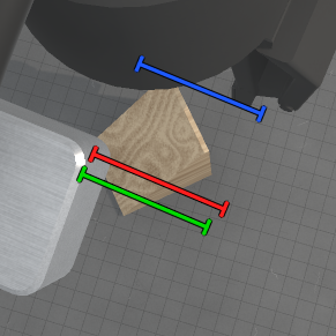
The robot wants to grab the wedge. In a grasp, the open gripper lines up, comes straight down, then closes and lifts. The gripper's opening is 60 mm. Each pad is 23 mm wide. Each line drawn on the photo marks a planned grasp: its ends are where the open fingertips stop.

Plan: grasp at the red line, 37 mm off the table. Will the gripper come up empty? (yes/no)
yes
